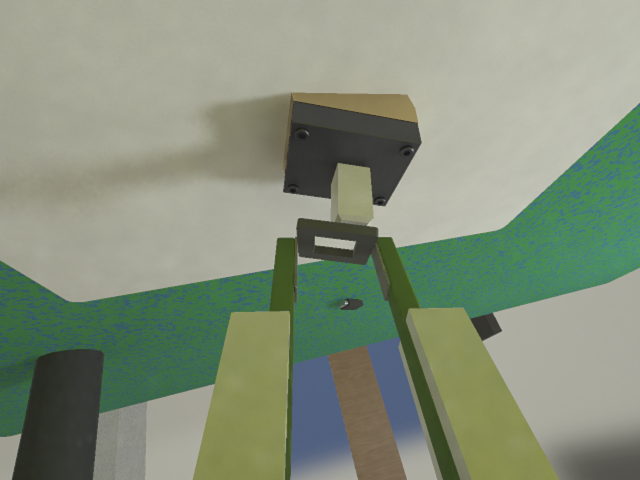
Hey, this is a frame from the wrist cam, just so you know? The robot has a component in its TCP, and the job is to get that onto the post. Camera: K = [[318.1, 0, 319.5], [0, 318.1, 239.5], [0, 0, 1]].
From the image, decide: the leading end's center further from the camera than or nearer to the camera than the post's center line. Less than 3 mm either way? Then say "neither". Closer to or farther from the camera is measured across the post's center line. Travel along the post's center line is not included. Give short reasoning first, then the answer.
Leading end at (335, 239), post at (351, 229)
Gap along the axis ≈ 5.4 mm
Pushed straight on, it lands at (335, 229)
Its miss has a component of 0.4 px further from the camera
Scale that way ≈ 1.18 px/mm
Offset = 0.4 / 1.18 = 0.3 mm
Final answer: neither

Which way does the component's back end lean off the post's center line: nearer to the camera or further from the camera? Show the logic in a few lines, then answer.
If it were straight, the component would be seen about 58° from end-on
It's seen about 65° from end-on
Its back end leans 65 - 58 = 7° further from the camera, so its leading end points nearer to the camera
Final answer: Further

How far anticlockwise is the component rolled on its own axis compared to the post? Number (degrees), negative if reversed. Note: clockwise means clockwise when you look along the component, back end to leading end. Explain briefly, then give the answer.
Across its leading end, its midline runs from (298, 234) to (372, 243)
Matched to the post, that would run from (299, 232) to (370, 245)
So it's rolled about 8° anticlockwise
Final answer: +8

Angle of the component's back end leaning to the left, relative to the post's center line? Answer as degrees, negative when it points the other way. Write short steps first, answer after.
Leading end at (335, 239)
10 mm back along its center line: (333, 259)
If it were straight, that would be at (335, 257)
The difference has a component of 2.3 px to the left
At about 2.2 px/mm, that's 2.3 / 2.2 = 1.0 mm
Its back end leans asin(1.0 / 10) = 6° that way, so its leading end points to the right
Final answer: +6

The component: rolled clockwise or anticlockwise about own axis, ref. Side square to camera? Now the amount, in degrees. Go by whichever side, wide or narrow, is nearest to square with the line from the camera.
Clockwise, 2°

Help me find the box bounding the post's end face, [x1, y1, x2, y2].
[335, 219, 368, 237]

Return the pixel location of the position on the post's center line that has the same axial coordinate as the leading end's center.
(351, 238)
